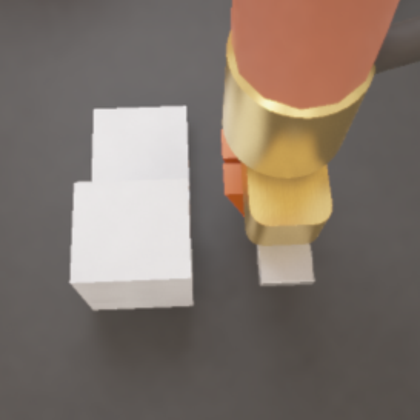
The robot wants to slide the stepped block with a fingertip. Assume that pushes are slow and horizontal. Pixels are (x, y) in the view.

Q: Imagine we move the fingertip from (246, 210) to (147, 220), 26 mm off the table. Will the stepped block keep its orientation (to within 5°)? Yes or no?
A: Yes

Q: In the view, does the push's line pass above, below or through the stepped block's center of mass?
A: Through it

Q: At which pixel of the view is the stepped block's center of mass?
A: (138, 223)
